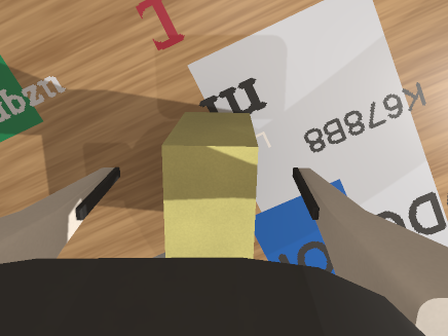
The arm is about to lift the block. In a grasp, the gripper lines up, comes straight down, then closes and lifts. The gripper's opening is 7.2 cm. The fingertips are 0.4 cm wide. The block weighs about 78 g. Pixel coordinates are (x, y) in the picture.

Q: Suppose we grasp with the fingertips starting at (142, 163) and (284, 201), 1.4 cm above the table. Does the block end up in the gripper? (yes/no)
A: yes
